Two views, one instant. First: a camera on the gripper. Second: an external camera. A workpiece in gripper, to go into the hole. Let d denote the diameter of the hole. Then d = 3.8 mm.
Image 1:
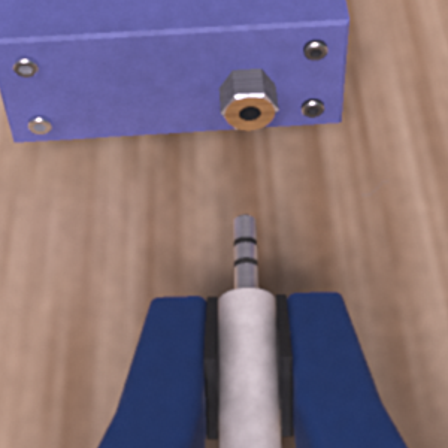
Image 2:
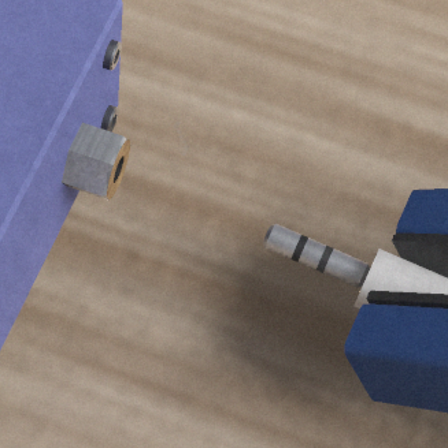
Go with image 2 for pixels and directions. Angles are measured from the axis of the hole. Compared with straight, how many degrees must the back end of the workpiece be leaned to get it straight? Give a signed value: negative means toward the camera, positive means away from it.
-3°

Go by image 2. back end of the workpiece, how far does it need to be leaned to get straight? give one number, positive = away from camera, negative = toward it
-3°

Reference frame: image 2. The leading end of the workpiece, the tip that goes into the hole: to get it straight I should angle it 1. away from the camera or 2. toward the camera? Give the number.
1

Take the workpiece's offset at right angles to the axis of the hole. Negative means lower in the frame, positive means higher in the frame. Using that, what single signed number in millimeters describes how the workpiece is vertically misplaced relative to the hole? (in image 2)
-1.9 mm

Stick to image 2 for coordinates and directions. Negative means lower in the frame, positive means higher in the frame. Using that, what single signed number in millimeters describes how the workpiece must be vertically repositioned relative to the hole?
+1.9 mm

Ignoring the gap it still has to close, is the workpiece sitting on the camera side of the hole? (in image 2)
Yes

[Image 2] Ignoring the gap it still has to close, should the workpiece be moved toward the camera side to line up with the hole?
No

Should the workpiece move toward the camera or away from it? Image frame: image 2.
away

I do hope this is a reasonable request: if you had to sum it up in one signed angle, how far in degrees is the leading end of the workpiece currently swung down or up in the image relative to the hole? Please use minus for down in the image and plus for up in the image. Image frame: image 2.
+5°

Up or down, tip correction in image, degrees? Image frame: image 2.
Down 5°

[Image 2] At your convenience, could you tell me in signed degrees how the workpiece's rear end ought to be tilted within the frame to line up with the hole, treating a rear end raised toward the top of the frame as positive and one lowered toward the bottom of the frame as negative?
+5°
